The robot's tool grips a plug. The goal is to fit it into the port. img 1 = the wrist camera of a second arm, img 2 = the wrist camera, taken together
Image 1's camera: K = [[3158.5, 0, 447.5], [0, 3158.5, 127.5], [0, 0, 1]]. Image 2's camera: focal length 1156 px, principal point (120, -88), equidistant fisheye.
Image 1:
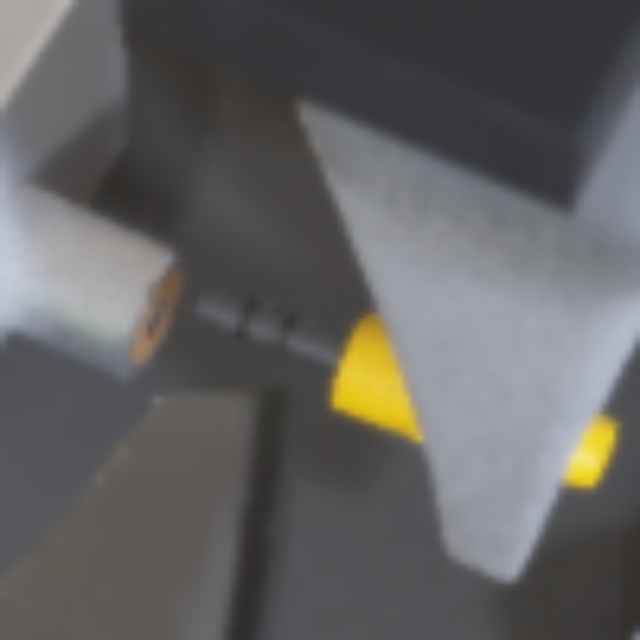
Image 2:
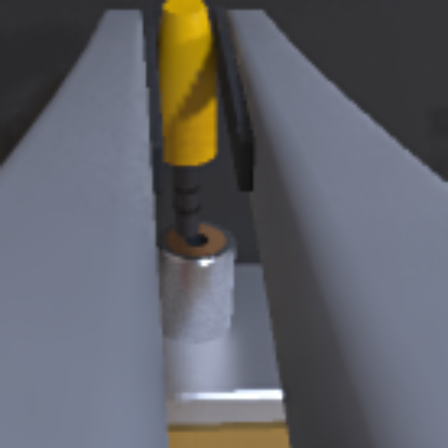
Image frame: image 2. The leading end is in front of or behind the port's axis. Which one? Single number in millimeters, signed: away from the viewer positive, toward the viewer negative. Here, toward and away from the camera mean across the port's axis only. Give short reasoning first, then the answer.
Image 2: leading end at (187, 233), port at (196, 239)
Image 1: leading end at (197, 300), port at (156, 317)
Let g be the gap along the axis, d the offset away from image 2's camera, and s the offset to the right in image 2
s ≈ -1.3 mm
In image 2 it looks 0.9 mm out along the axis: 0.84 g + 0.55 d = 0.9
In image 1 it looks -2.6 mm across the axis (down is positive): 0.51 d + 0.86 s = -2.6
Solving: g = 3.0 mm, d = -2.9 mm
Answer: -2.9
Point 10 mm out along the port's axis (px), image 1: (265, 365)
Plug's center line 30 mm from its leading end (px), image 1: (537, 430)
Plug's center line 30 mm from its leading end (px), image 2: (184, 46)
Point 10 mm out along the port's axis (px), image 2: (198, 181)
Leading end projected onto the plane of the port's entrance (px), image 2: (186, 250)
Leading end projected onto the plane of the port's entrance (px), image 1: (164, 285)
